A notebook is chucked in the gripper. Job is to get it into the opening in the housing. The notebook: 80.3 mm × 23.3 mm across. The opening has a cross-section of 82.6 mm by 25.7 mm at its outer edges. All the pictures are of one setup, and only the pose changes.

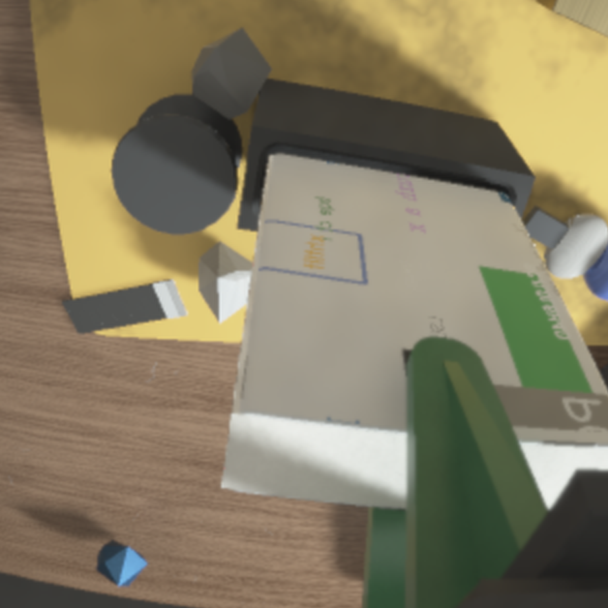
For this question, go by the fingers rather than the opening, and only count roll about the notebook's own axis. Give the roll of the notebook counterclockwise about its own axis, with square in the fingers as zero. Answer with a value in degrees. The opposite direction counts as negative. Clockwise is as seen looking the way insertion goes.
0.0
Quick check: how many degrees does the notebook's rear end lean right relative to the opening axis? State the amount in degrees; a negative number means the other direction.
0.0
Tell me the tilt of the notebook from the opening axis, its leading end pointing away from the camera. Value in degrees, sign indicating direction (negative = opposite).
0.0
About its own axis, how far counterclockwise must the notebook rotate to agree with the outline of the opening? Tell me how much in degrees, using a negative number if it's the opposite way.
0.0
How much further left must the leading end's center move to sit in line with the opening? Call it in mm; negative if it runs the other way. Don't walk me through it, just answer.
0.0
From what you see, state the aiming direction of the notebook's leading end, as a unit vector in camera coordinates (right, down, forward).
[0.01, -0.50, 0.87]

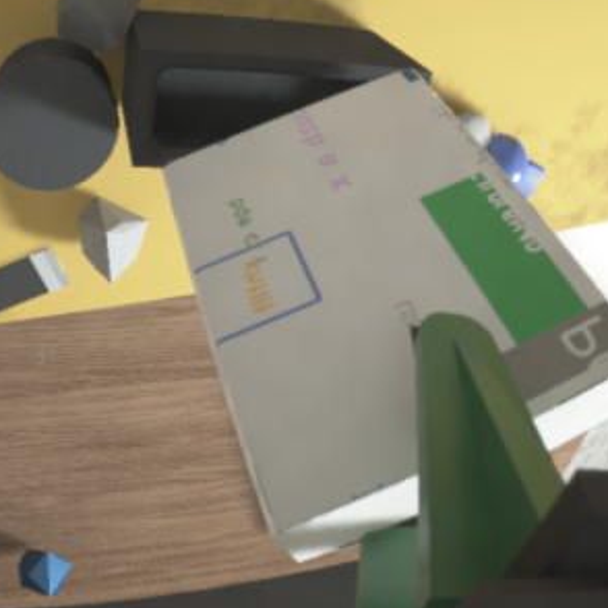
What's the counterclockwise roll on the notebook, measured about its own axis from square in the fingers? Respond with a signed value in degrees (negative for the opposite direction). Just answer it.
27.8
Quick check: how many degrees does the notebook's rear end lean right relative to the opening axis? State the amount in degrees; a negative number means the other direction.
0.9
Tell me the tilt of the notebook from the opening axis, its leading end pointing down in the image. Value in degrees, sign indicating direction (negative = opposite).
-10.0
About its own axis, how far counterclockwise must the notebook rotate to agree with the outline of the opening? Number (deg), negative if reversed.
-27.6
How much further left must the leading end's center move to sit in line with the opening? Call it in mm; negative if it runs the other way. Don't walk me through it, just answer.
-0.3
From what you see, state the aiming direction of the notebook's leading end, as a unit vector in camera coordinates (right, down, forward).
[-0.32, -0.65, 0.68]

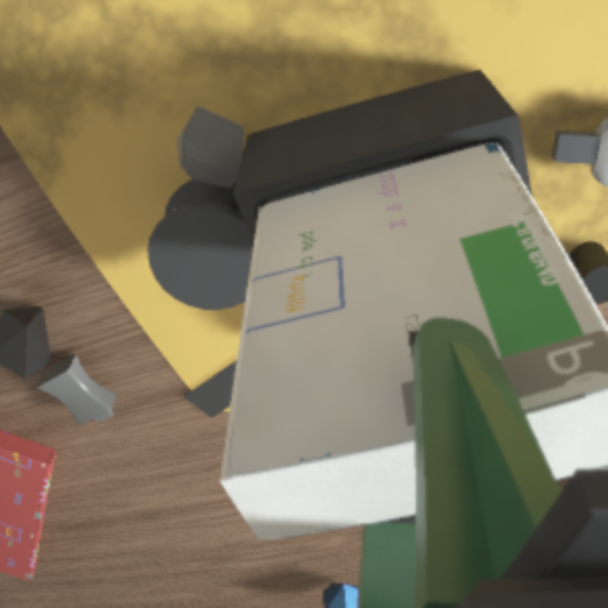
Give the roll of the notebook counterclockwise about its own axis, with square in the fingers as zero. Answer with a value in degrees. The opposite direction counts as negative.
27.6
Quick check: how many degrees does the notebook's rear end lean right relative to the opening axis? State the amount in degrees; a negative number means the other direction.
0.0
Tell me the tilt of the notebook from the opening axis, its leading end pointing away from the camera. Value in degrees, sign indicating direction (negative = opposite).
0.0
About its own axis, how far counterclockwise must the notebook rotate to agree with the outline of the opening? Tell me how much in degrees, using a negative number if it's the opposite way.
0.0
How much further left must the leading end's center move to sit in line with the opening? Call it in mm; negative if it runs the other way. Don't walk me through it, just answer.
-0.6
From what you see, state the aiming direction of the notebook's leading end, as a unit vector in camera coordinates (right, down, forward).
[0.01, -0.50, 0.87]

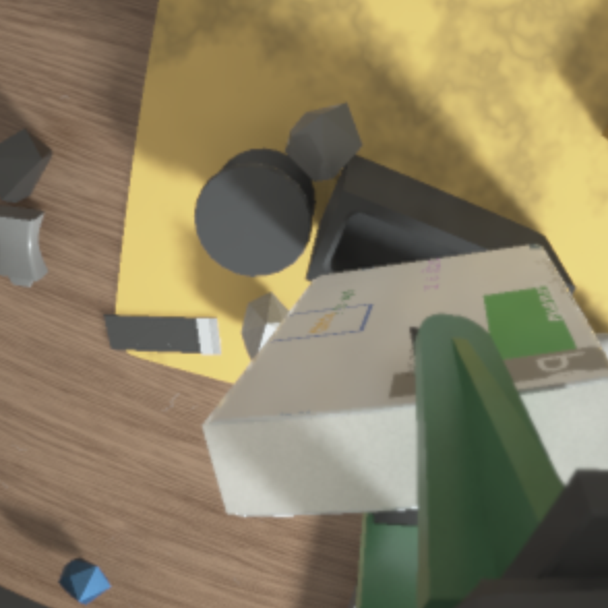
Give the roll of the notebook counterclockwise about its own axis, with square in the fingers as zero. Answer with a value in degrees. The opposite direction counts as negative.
25.3
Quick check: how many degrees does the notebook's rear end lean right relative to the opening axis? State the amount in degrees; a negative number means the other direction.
-3.7
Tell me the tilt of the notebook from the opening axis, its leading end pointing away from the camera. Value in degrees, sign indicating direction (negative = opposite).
11.1
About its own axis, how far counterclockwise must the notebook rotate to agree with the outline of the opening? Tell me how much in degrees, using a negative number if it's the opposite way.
-34.0
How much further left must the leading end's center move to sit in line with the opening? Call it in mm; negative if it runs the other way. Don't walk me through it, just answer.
-4.5
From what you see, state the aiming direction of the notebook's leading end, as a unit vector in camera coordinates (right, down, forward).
[0.20, -0.19, 0.96]
